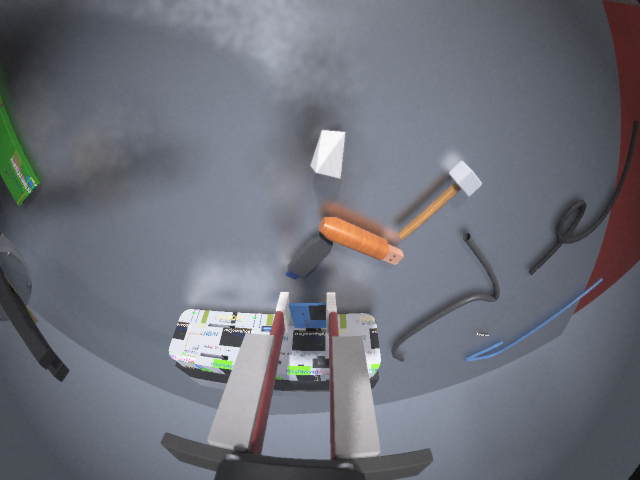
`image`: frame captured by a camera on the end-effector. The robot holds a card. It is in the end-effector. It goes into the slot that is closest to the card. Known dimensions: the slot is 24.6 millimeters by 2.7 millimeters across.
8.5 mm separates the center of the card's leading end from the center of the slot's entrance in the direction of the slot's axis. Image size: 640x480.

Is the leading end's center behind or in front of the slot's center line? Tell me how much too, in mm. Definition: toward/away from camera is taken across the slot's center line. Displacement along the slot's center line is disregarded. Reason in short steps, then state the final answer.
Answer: Leading end at (310, 326), slot at (321, 329)
Gap along the axis ≈ 8.5 mm
Pushed straight in, it lands at (311, 331)
Its miss has a component of 0.9 px toward the viewer
Scale that way ≈ 1.12 px/mm
Offset = 0.9 / 1.12 = 0.8 mm
So: In front, 0.8 mm

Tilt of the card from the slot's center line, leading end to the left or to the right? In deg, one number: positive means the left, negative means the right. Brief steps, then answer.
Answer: Leading end at (310, 326)
30 mm back along its center line: (307, 305)
If it were straight, that would be at (307, 305)
The difference has a component of 0.2 px to the left
At about 1.54 px/mm, that's 0.2 / 1.54 = 0.1 mm
Its tail end leans asin(0.1 / 30) = 0° that way
So: 0

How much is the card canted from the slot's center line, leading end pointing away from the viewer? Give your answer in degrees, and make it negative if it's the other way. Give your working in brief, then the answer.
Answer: If it were straight, the card would be seen about 28° from end-on
It's seen about 28° from end-on
Its tail end leans 28 - 28 = 0°
So: 0
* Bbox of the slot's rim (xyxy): [305, 327, 337, 331]
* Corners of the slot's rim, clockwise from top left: (305, 328), (337, 327), (337, 330), (305, 331)
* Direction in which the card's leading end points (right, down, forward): [0.07, 0.75, 0.66]
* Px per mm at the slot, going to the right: 1.3
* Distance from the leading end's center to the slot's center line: 8.0 mm
